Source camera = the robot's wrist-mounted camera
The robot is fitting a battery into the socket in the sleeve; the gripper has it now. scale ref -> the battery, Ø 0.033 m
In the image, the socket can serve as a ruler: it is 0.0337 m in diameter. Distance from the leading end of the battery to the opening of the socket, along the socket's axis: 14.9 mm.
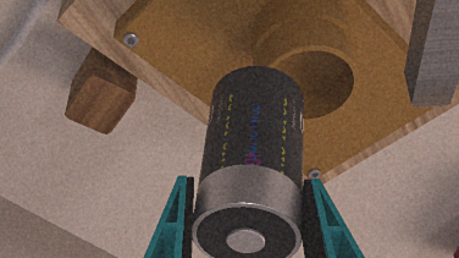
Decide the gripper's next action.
Swing the battery's rear end 5.6° right, pivoting on its tip. Move the battery 19.4 mm right and 9.0 mm farther from the camera. Then slide it straight in.
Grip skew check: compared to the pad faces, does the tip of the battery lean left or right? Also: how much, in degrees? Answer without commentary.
5.2° right
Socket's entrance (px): [309, 86]
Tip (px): [257, 102]
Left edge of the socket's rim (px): [265, 92]
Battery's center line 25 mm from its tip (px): [253, 151]
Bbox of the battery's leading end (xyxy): [212, 65, 303, 134]
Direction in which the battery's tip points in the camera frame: [0.11, -0.77, 0.63]
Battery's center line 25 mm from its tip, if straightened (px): [260, 152]
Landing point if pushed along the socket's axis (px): [255, 75]
